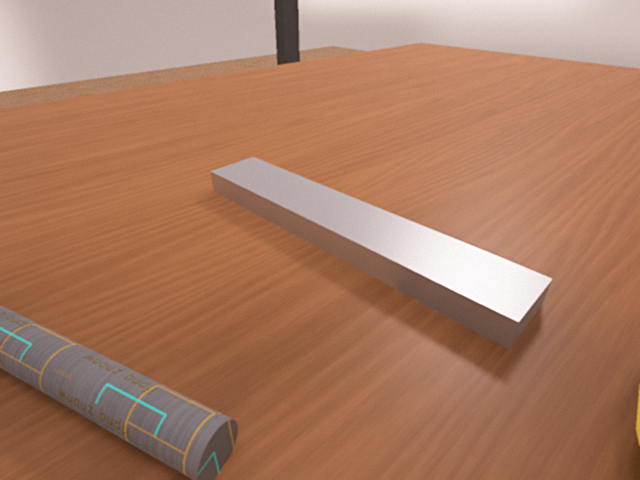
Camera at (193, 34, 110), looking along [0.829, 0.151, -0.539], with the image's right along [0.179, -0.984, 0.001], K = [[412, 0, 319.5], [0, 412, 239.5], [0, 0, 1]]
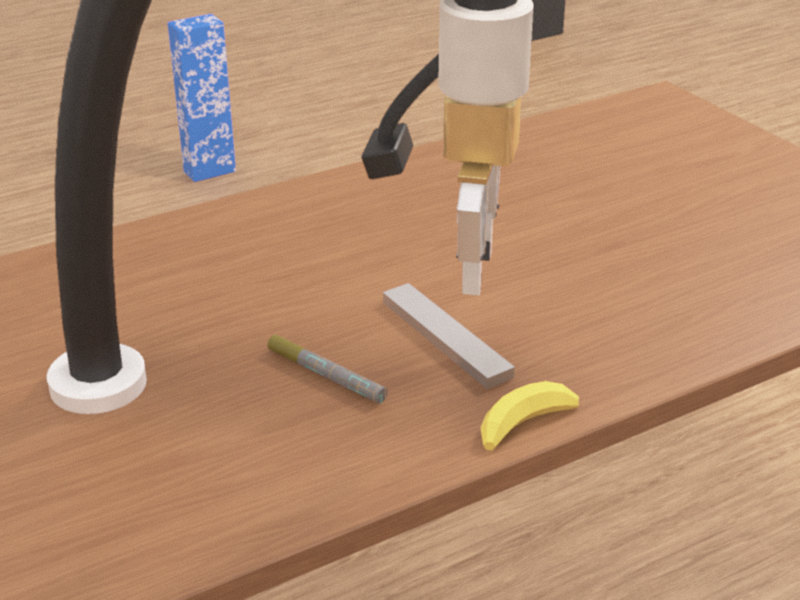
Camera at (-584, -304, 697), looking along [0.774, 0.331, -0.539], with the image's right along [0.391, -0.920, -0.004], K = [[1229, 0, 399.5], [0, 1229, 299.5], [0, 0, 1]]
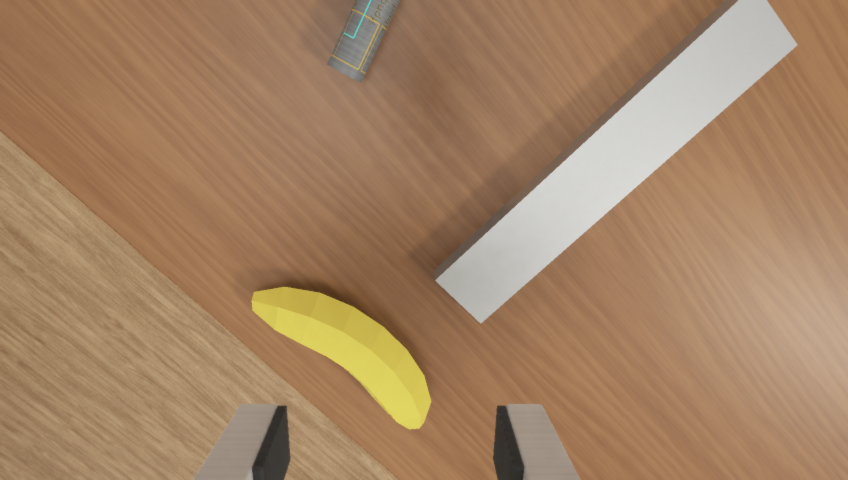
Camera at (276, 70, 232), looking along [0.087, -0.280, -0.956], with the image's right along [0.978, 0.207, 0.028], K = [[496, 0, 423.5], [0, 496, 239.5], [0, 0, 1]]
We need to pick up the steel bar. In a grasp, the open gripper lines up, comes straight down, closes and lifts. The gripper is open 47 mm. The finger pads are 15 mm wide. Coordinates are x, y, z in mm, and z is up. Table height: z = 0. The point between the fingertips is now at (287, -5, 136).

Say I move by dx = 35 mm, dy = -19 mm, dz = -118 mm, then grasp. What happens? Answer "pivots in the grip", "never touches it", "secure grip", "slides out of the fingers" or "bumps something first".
never touches it
